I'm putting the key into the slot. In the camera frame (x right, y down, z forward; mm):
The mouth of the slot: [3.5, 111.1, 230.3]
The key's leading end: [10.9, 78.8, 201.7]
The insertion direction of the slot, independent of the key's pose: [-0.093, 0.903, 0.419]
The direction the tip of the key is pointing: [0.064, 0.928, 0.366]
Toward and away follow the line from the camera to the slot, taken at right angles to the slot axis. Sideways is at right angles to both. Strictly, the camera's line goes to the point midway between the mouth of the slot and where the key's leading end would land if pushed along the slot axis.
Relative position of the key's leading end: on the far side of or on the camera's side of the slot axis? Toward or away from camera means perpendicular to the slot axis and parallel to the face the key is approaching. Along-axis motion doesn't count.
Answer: Camera's side

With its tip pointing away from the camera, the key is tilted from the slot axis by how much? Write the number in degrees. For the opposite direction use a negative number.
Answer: -2

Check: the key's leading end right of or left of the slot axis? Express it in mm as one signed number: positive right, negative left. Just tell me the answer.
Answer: 5.4

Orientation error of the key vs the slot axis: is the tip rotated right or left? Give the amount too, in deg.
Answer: 9° right
